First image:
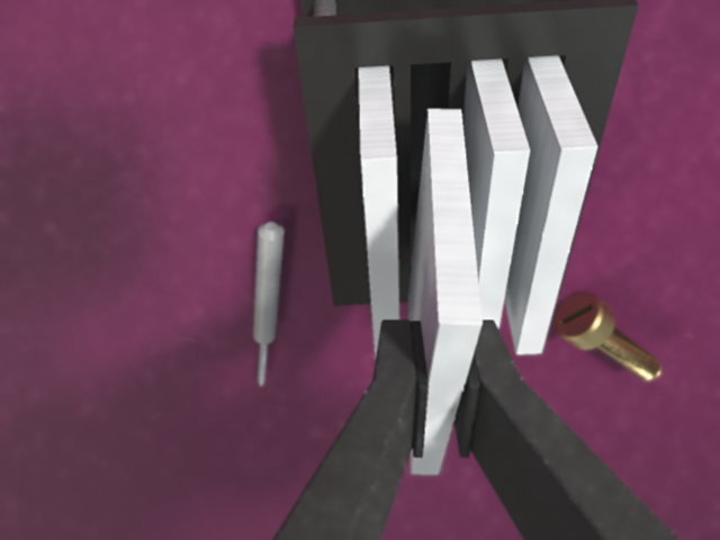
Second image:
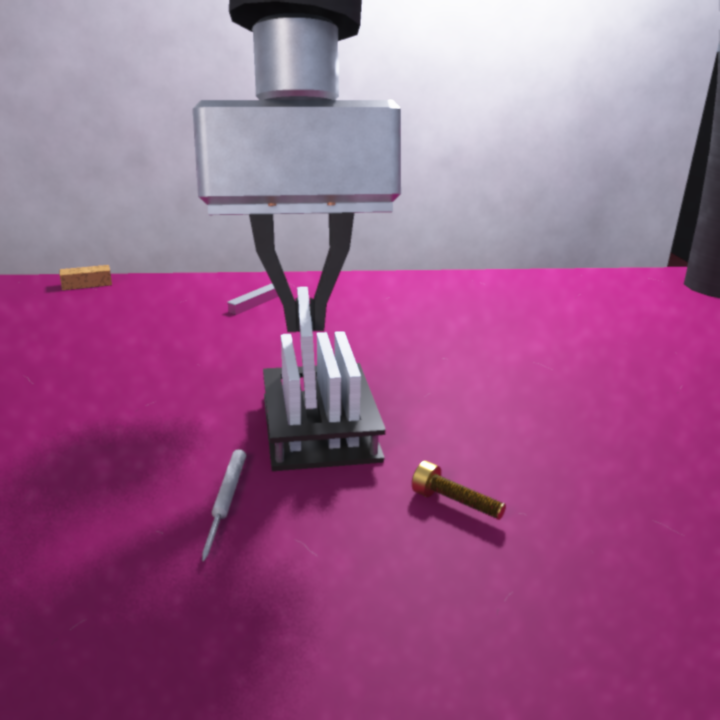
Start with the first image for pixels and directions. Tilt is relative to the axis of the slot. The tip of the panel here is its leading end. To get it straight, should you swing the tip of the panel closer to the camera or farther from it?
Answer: farther

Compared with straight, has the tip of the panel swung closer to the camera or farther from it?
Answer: closer

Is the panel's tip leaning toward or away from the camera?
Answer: It's leaning toward the camera.

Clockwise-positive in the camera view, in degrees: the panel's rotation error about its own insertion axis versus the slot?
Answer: 3°

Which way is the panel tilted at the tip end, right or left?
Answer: Right

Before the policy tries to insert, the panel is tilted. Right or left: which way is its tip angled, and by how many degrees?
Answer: Right, 3 degrees

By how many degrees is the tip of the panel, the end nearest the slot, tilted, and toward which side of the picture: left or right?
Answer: 3° to the right
